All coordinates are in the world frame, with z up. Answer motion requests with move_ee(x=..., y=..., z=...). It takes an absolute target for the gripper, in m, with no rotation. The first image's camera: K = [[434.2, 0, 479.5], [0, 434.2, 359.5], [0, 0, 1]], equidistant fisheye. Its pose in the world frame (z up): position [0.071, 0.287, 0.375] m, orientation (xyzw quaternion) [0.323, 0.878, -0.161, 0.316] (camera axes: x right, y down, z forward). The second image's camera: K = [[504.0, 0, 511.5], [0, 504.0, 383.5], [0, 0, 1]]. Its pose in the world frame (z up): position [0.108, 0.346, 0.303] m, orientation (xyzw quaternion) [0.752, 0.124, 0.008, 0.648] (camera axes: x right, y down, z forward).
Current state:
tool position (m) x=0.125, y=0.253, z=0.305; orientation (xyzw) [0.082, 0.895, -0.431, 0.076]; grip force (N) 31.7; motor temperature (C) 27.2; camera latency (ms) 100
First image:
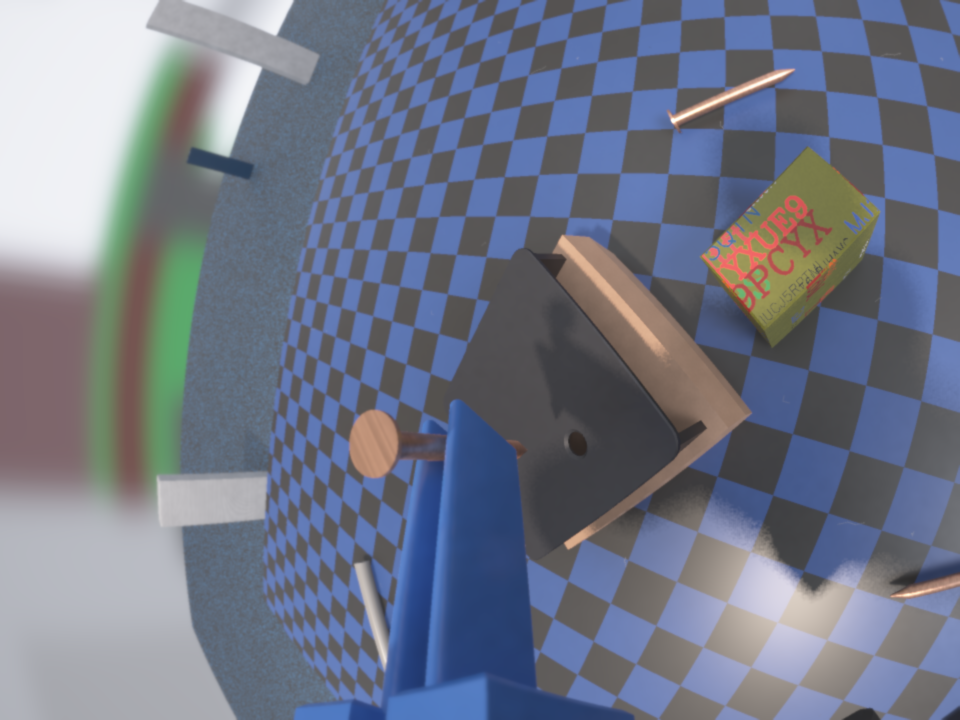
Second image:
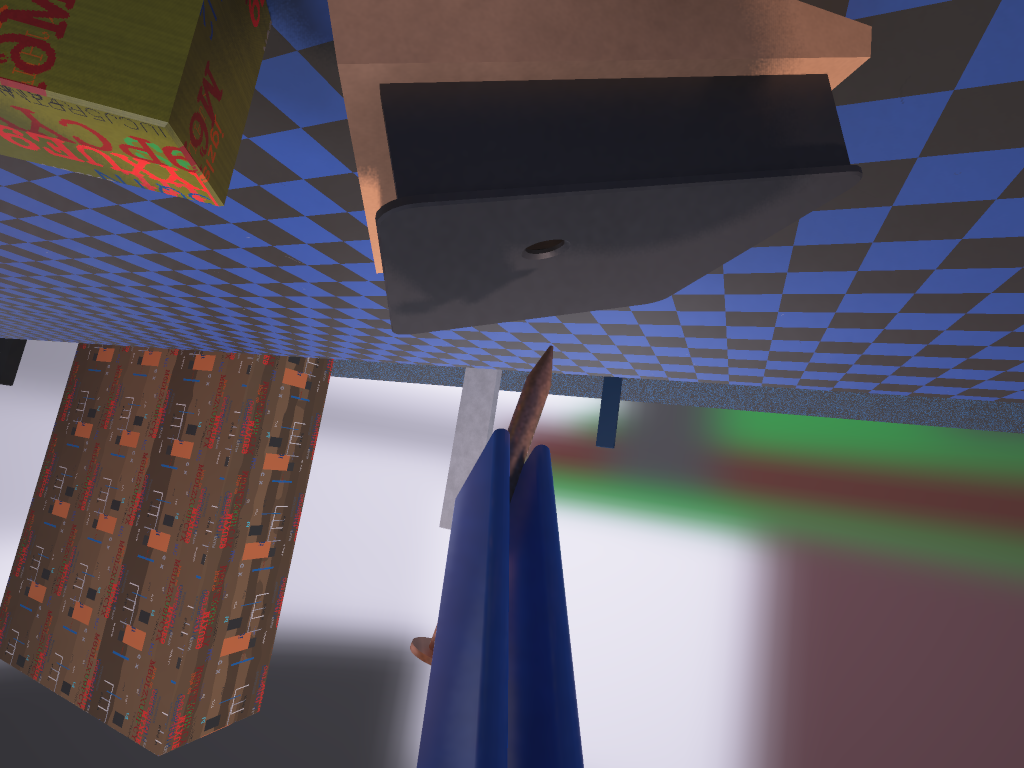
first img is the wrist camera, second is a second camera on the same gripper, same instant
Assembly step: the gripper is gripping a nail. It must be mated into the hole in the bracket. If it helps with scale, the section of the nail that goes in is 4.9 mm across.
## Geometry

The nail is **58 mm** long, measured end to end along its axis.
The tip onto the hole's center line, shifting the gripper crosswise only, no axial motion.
move_ee(x=0.126, y=0.256, z=0.305)
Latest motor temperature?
27.2 C
